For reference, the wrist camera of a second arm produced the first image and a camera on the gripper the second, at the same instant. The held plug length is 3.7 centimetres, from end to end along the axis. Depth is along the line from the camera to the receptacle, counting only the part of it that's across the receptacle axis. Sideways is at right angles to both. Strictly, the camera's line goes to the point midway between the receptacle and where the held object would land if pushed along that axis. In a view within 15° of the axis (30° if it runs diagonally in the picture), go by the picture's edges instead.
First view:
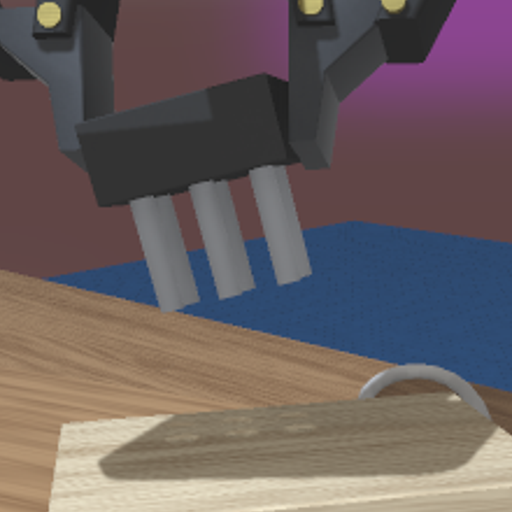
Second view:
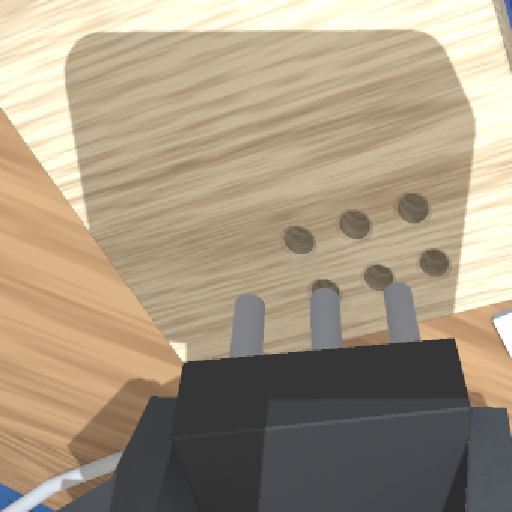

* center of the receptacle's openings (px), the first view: (238, 427)
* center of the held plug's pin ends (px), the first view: (237, 293)
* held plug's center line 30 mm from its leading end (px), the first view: (195, 137)
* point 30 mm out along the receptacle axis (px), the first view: (226, 279)
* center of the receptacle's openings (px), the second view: (366, 254)
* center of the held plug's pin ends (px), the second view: (329, 329)
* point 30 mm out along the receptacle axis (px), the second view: (340, 342)
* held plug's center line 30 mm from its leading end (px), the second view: (335, 454)
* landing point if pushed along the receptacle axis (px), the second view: (354, 250)
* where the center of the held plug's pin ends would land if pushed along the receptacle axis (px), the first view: (248, 427)

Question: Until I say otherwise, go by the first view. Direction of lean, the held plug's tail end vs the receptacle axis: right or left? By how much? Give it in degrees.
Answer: left, 11°

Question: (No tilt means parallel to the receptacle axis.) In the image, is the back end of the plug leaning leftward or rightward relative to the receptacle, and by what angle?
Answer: Leftward, 11°

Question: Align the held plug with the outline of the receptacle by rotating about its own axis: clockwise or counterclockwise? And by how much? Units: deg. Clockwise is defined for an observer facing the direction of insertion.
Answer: counterclockwise, 18°

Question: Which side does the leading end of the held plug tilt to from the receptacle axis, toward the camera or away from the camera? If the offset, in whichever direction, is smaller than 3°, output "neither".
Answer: toward

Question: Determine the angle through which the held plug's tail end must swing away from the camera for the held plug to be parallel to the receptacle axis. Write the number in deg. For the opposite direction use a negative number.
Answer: -5

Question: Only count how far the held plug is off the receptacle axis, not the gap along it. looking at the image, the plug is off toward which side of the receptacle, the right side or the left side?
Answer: the right side

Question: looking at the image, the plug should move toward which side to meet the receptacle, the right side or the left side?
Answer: the left side

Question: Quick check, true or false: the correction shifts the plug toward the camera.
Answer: False

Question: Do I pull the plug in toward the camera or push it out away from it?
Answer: Push it out away from the camera, 1.3 mm.
